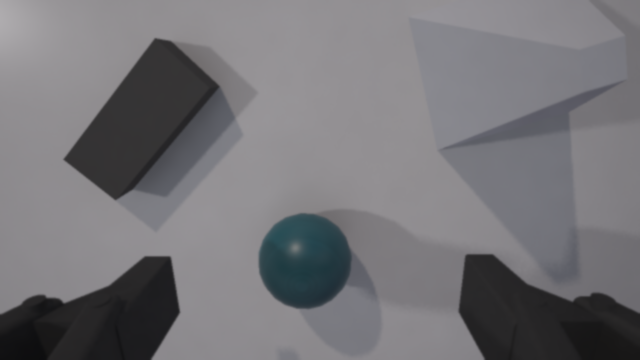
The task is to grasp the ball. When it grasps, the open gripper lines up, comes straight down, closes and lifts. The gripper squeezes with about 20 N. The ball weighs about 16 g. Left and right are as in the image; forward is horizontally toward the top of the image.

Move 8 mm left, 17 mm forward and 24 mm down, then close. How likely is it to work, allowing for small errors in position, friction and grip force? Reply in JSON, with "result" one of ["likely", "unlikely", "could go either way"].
{"result": "unlikely"}

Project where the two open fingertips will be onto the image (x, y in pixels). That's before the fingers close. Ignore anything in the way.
(175, 205) and (419, 202)

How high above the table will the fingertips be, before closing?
25 mm

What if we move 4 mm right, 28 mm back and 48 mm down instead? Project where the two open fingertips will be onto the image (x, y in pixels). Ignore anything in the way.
(234, 275) and (424, 275)

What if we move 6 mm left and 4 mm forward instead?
(154, 273) and (442, 271)

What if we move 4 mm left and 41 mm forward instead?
(140, 154) and (463, 150)
